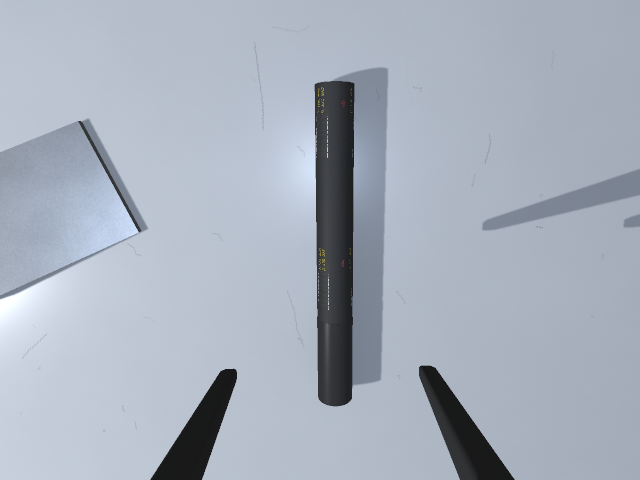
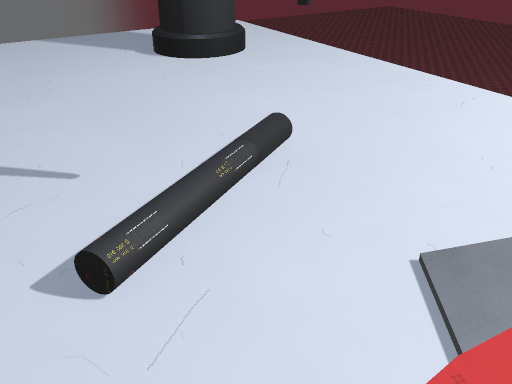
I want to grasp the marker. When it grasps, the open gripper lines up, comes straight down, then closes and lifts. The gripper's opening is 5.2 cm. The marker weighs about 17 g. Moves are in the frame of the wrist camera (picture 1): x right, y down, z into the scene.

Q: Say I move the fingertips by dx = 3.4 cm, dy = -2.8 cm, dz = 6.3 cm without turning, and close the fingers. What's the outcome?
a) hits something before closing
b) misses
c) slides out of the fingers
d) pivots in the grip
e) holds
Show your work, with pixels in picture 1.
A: Open fingertips: (343, 262) and (462, 260)
Their height above the table: 0.9 cm
Way in: a finger hits the marker at (336, 264).
Answer: a
